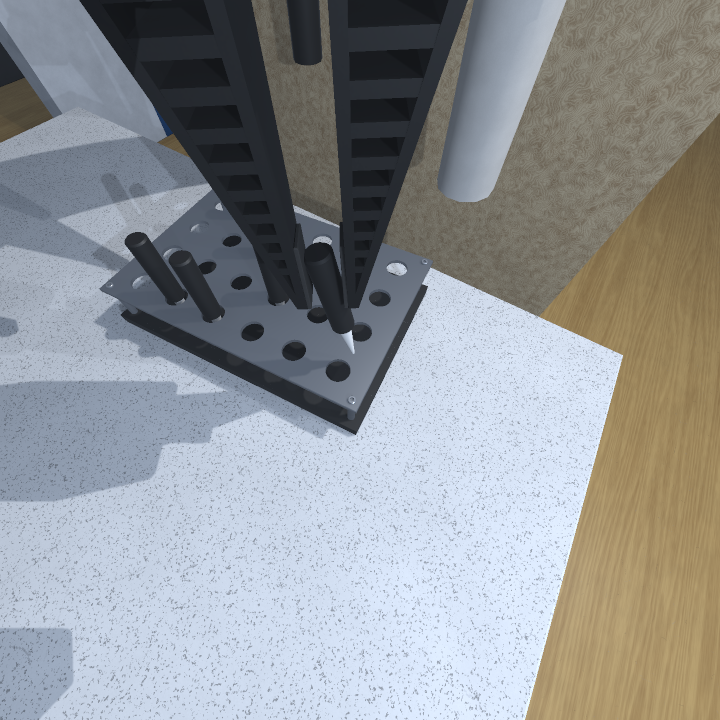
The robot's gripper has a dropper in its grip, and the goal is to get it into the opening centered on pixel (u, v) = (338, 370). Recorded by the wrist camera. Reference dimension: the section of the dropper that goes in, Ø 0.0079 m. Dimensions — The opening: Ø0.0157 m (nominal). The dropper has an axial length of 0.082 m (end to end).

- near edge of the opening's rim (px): x=337, y=381
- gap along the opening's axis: 9.6 mm
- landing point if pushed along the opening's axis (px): x=353, y=360
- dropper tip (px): x=353, y=352
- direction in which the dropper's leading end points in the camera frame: [0.18, 0.48, 0.86]
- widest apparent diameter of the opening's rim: 25 px
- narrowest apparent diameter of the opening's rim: 22 px
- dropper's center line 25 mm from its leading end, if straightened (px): x=354, y=330
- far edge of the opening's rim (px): x=338, y=359
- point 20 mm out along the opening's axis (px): x=337, y=354

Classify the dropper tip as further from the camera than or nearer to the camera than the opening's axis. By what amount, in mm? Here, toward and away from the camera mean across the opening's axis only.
7.0 mm further

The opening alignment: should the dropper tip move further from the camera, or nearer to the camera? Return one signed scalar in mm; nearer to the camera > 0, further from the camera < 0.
7.0
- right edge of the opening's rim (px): x=350, y=370

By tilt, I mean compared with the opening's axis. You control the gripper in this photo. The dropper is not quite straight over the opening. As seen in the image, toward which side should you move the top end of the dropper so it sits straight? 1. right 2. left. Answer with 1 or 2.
1

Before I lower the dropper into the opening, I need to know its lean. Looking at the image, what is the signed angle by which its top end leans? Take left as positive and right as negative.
11°
